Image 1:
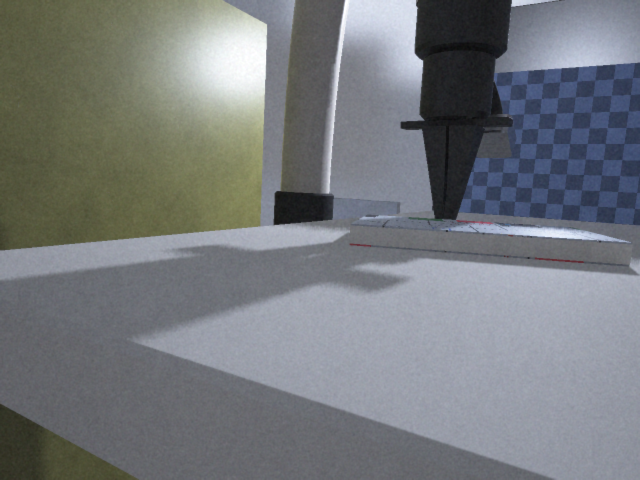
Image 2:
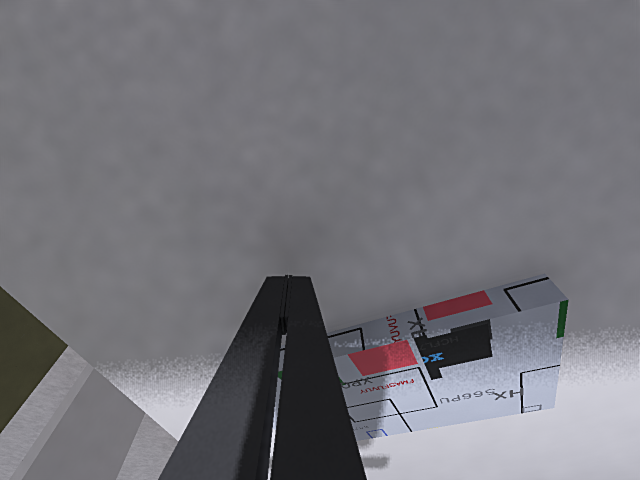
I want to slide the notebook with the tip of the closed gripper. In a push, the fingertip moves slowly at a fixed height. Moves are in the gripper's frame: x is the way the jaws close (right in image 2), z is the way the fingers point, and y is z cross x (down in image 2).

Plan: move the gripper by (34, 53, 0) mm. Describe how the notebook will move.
It slides along with almost no turn.
